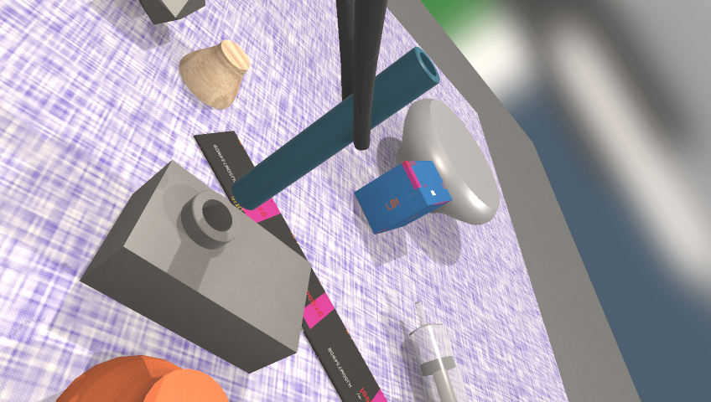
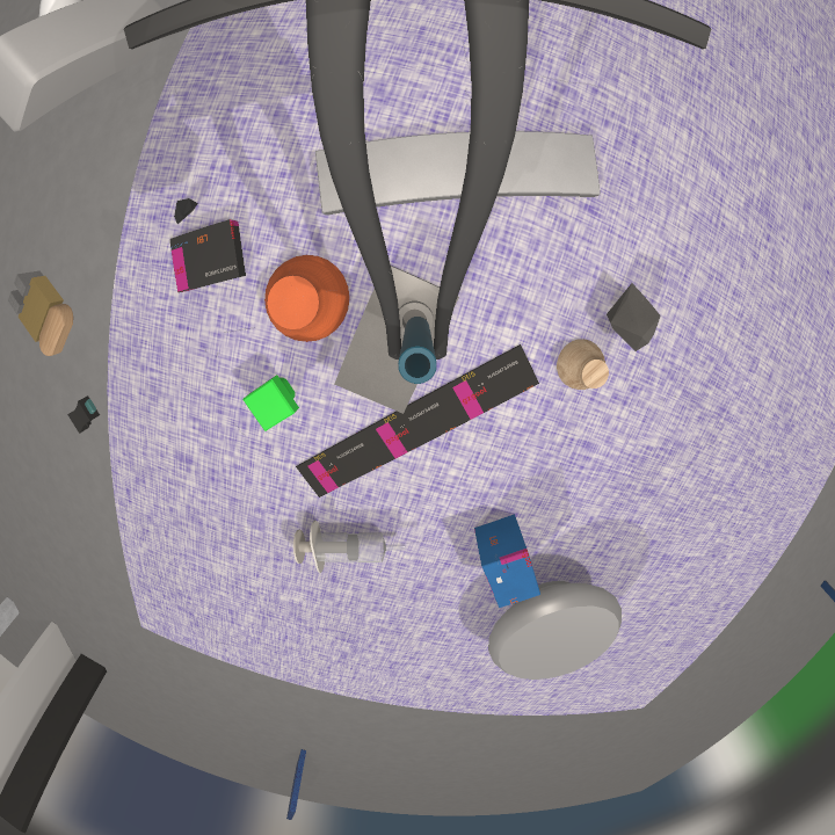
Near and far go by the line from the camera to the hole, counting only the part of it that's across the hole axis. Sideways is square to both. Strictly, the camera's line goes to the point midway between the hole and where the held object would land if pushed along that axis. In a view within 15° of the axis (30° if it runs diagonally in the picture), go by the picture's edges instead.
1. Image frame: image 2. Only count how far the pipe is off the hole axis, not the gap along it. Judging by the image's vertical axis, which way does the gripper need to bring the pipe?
Up
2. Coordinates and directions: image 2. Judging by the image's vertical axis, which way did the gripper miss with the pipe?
Down
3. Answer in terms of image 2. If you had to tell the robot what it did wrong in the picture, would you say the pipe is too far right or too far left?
I'd say it's too far right.
